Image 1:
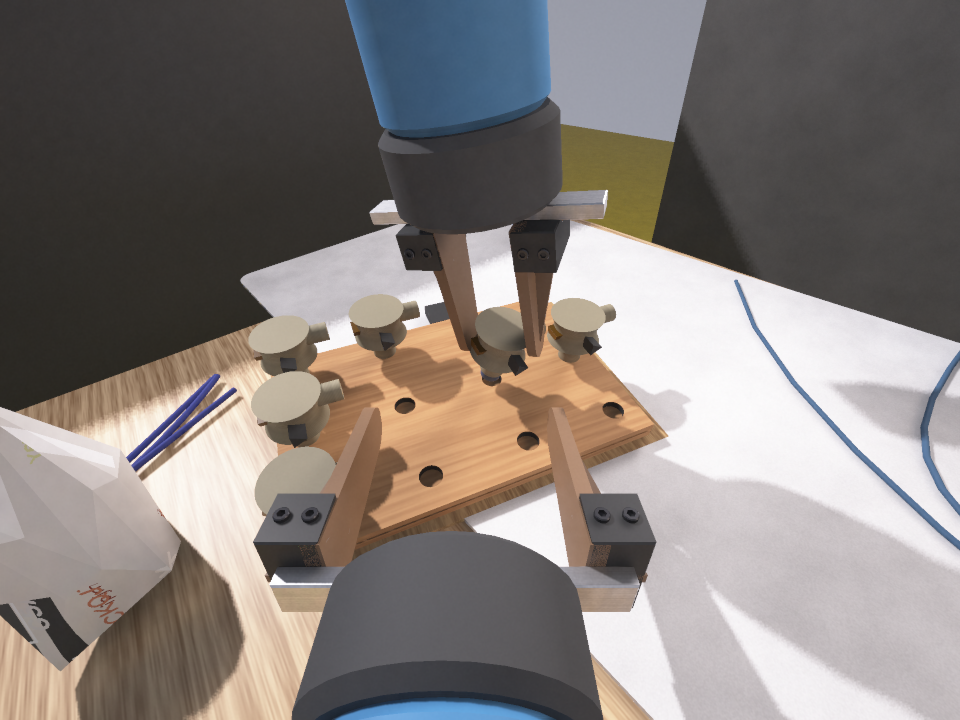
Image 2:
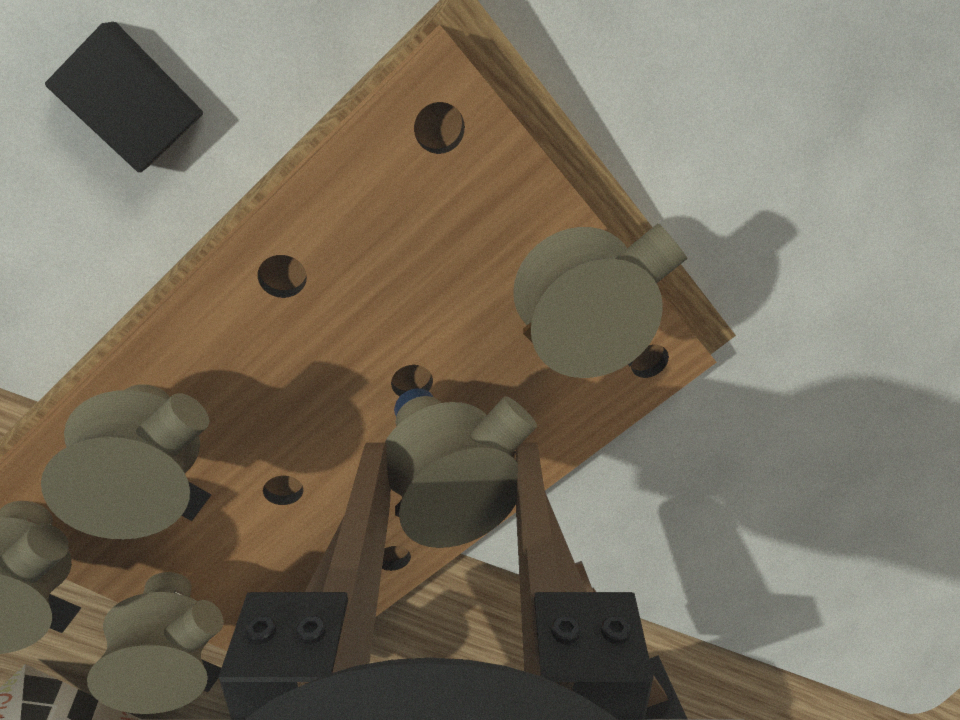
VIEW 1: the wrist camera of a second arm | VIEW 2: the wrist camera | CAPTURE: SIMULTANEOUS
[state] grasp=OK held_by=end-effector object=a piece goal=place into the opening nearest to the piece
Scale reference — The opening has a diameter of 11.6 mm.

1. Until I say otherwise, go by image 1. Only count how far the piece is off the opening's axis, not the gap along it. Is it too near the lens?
Yes
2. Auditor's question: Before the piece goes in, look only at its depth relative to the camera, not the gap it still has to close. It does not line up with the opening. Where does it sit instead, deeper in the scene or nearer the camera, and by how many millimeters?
Nearer the camera, 2.5 mm
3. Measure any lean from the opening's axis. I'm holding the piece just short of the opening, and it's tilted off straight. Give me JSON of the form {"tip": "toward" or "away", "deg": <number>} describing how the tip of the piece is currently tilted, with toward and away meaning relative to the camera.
{"tip": "away", "deg": 4}
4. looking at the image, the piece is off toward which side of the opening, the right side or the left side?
the left side
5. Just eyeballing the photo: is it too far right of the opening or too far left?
It's too far left.
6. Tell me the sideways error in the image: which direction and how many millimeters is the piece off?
Left, 1.1 mm
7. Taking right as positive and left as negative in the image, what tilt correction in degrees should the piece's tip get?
10°
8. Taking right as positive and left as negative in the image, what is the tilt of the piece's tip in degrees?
-10°
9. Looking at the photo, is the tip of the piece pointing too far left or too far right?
It's pointing too far left.
